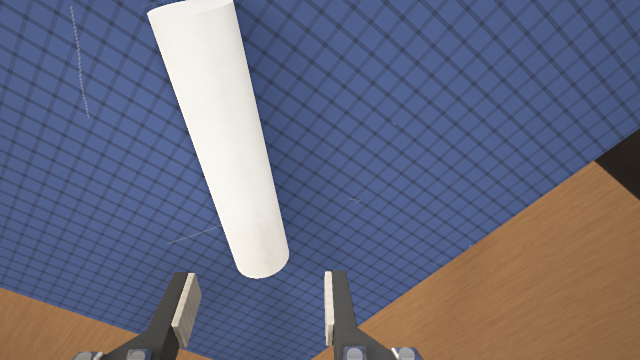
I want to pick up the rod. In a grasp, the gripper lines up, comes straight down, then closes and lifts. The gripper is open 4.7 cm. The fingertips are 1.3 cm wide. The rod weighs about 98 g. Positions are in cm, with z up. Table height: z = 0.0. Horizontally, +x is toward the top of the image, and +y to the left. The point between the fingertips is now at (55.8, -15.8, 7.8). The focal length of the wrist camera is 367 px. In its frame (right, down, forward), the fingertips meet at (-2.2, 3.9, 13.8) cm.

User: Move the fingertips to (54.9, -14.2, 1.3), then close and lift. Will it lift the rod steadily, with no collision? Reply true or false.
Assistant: true

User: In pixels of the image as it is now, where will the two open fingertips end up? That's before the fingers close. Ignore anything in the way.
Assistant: (202, 196) and (291, 195)
